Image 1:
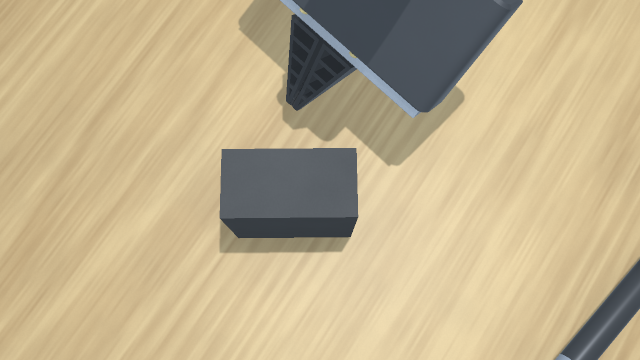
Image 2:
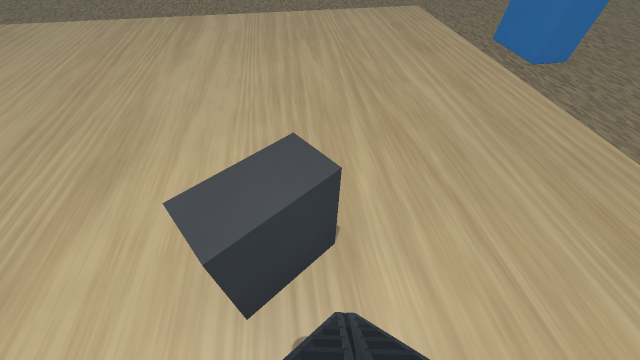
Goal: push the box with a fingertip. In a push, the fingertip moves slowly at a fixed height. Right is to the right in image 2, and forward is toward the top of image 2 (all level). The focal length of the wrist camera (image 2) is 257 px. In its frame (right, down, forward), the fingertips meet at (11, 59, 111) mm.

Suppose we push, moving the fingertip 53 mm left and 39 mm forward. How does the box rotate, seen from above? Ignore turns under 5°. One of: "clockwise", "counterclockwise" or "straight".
clockwise

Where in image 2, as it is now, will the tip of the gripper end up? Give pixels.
(240, 235)

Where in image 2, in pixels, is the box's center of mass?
(269, 228)
